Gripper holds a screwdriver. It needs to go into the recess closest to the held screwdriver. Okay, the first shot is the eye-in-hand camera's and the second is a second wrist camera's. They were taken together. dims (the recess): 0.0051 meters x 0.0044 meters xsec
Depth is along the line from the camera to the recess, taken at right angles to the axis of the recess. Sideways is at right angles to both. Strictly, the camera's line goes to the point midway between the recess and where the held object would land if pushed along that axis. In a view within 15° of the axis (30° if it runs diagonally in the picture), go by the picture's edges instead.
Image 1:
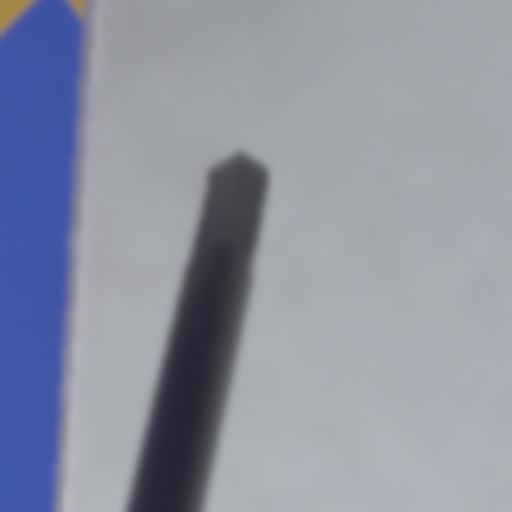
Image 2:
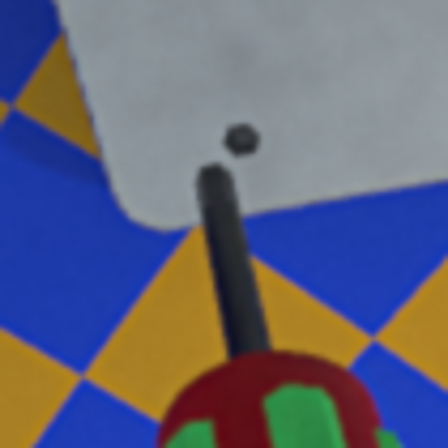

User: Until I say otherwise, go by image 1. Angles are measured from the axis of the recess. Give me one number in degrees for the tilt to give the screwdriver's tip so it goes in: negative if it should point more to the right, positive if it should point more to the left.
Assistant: +14.4°

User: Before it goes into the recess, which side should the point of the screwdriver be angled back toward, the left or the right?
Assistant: It should be angled back toward the left.

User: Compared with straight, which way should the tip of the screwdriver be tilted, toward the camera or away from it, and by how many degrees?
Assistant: Away from the camera, 4.1°

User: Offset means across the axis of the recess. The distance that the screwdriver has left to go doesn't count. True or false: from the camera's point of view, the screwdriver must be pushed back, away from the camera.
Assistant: True

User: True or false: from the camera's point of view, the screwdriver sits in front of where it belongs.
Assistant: True
